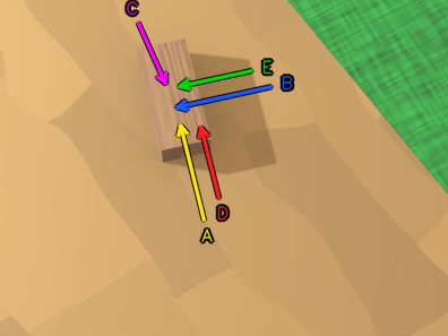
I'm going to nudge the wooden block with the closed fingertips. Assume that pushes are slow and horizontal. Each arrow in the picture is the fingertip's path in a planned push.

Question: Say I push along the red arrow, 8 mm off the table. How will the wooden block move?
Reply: It slides, and turns counterclockwise by about 15° (seen from above).
